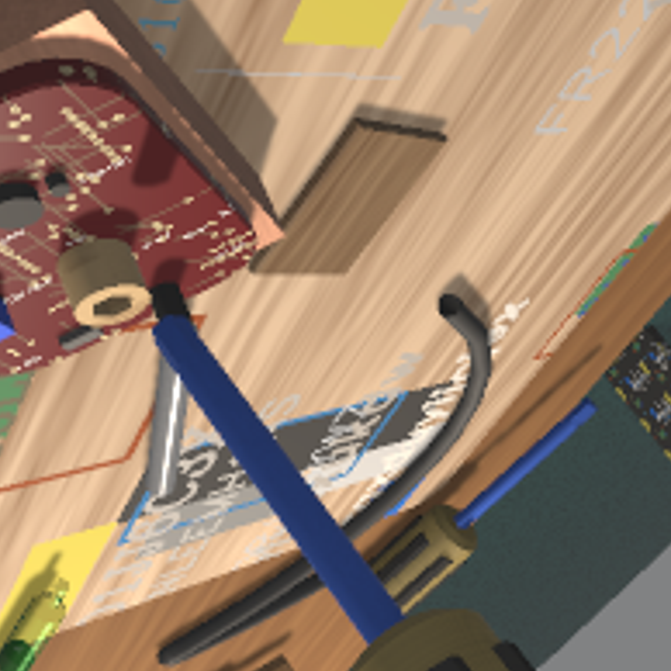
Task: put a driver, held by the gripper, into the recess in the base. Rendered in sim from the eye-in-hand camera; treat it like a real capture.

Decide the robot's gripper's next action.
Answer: Tilt the driver's tail end 10 degrees to the left and 17 degrees further from the camera, pivoting on its leading end. Move the driver 6.9 mm to the left and 2.0 mm further from the camera. Then push it straight in.
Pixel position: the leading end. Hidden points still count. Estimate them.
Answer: (168, 328)
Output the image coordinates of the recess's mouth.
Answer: (113, 306)
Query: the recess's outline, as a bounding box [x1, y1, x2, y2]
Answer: [93, 295, 132, 316]
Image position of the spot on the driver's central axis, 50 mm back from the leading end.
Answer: (322, 541)
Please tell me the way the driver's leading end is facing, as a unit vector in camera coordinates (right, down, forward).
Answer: [-0.59, -0.70, 0.40]
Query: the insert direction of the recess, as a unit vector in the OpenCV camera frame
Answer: [-0.41, -0.89, 0.19]
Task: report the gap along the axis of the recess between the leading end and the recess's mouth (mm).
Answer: 7.9 mm
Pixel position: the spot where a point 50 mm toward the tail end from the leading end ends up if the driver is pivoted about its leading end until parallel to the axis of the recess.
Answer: (279, 601)
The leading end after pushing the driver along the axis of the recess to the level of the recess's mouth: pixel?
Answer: (151, 287)
